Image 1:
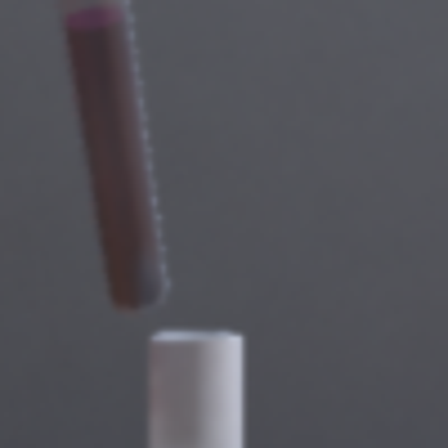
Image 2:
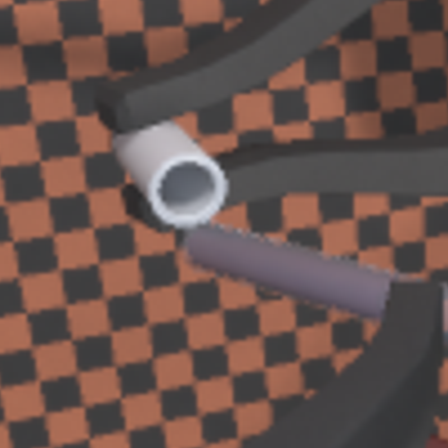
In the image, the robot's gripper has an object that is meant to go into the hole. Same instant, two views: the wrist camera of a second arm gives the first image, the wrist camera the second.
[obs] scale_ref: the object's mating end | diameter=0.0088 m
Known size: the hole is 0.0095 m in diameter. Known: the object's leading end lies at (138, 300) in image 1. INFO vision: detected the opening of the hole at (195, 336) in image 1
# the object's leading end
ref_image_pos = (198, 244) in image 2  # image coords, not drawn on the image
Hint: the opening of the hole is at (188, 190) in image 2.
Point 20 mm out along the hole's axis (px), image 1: (195, 191)
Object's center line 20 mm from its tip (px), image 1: (118, 171)
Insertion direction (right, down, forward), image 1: [0.00, 0.99, 0.12]
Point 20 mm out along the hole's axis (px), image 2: (217, 225)
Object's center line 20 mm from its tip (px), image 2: (288, 270)
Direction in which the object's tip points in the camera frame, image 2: [-0.84, -0.19, 0.50]
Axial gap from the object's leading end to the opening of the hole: 5 mm
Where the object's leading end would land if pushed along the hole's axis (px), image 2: (191, 235)
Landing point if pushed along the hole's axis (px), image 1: (138, 335)
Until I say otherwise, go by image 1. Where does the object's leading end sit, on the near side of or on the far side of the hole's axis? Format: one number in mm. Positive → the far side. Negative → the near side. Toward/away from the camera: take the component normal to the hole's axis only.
2
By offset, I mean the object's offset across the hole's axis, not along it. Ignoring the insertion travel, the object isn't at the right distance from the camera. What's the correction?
Bring it closer to the camera.
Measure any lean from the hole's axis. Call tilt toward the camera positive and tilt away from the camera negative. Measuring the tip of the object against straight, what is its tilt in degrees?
-30.9°
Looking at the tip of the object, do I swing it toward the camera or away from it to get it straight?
Toward
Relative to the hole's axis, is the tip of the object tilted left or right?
Right
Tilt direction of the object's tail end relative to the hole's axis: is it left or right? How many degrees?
6.6° left
